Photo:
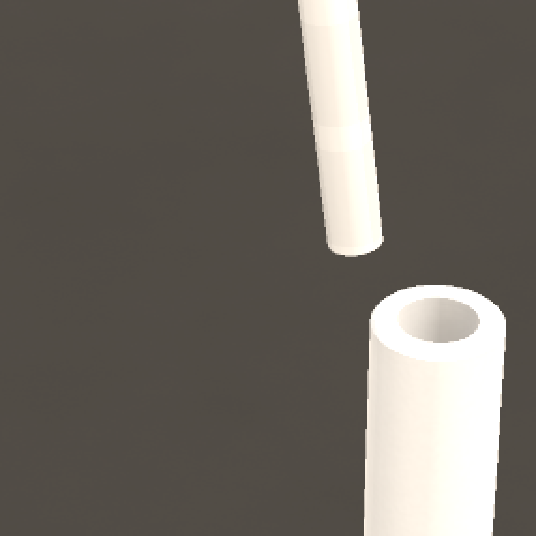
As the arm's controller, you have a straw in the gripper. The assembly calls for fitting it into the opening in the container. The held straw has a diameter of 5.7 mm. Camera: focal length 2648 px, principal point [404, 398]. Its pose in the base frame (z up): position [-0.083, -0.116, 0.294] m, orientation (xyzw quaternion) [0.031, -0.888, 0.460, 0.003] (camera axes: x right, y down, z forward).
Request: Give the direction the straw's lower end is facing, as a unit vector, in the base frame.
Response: [-0.12, 0.03, -0.99]
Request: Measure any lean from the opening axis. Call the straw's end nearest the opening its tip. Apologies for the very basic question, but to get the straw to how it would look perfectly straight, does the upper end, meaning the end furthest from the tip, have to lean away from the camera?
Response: No
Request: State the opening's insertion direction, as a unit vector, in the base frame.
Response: [0.00, 0.00, -1.00]
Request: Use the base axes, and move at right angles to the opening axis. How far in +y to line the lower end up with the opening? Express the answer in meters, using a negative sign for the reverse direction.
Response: -0.016
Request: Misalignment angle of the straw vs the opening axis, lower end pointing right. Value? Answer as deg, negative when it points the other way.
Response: +7
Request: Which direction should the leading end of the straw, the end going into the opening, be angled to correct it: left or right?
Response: left
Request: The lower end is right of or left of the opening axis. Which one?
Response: left
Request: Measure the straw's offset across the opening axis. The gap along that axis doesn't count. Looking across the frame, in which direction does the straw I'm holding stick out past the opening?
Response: To the left.
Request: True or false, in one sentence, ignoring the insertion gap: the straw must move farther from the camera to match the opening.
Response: True, it must move farther from the camera.
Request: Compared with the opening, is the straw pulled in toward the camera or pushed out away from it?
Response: Pulled in
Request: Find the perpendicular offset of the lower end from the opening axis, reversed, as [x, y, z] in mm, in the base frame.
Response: [-8.6, -15.6, 0.0]
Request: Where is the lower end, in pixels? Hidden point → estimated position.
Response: [355, 241]
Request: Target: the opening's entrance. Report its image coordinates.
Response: [438, 319]
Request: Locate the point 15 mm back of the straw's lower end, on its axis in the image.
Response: [340, 110]
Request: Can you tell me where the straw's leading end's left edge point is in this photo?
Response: [327, 243]
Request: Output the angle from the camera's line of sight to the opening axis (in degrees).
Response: 56
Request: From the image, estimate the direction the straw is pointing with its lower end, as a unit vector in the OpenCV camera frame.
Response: [0.09, 0.83, 0.55]
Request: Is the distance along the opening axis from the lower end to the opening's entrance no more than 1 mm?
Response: no
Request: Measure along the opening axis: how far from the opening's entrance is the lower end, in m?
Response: 0.019 m
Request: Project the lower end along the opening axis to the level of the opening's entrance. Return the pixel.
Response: [351, 396]
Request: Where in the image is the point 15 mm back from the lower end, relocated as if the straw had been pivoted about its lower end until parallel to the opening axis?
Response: [358, 112]
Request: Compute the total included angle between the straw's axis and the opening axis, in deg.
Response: 7
